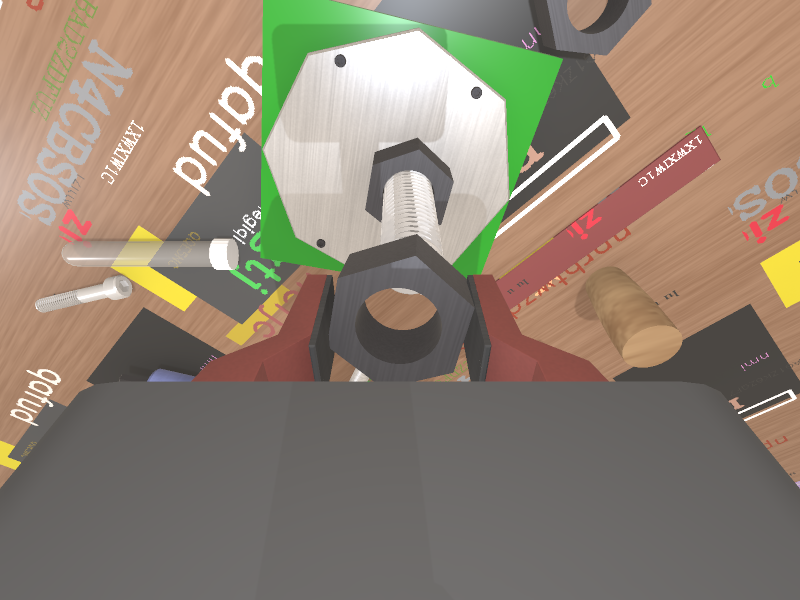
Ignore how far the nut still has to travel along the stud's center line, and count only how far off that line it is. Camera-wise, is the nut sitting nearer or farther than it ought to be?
farther

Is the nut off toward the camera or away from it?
away

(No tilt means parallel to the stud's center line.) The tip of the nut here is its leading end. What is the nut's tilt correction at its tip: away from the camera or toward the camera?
The tip needs 11° toward the camera.

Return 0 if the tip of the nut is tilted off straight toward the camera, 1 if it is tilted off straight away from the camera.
1

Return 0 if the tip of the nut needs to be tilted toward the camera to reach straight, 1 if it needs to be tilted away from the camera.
0

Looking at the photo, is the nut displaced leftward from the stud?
Yes

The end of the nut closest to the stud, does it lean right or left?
It leans right.
